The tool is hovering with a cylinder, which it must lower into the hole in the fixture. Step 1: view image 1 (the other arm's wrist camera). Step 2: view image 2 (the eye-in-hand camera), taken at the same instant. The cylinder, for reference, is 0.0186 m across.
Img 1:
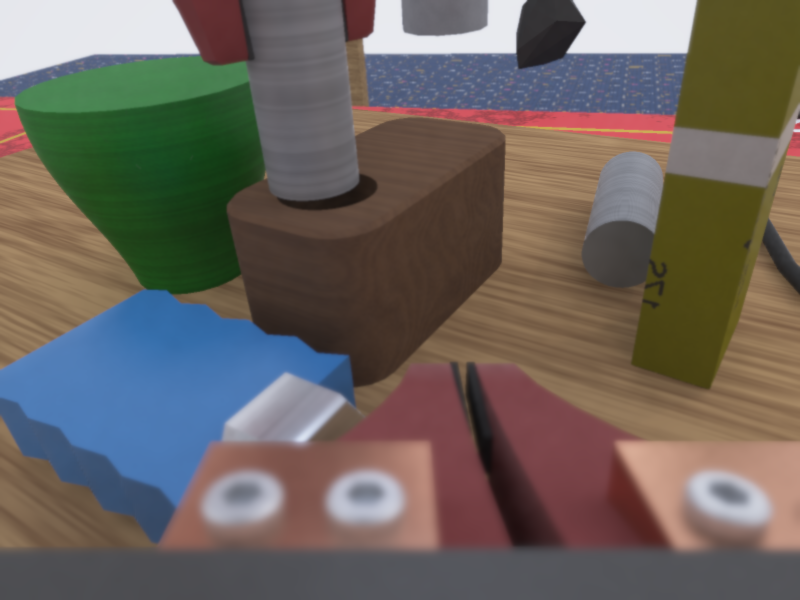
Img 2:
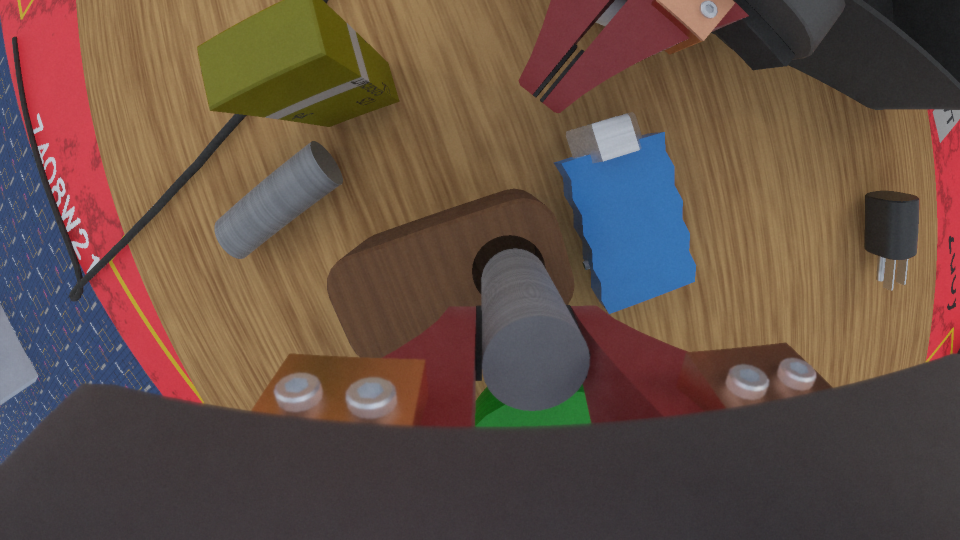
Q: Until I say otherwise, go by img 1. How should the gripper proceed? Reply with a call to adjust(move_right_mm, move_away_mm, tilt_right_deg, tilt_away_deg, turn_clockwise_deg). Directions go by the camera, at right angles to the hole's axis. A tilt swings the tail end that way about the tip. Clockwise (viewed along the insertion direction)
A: adjust(2.4, -1.3, 0, 0, 0)
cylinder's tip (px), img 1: (314, 182)
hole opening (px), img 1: (327, 189)
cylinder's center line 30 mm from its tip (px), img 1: (291, 25)
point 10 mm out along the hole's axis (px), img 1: (321, 142)
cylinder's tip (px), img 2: (514, 280)
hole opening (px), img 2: (508, 271)
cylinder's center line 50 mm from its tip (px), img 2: (536, 365)
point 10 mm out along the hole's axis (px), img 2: (511, 281)
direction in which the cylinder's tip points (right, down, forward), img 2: [0.00, -0.25, 0.97]
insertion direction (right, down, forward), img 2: [0.00, -0.25, 0.97]
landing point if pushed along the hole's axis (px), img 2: (514, 279)
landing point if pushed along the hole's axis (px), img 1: (315, 188)
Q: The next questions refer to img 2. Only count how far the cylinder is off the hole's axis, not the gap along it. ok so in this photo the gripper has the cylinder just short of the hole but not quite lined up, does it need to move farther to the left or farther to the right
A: farther to the left
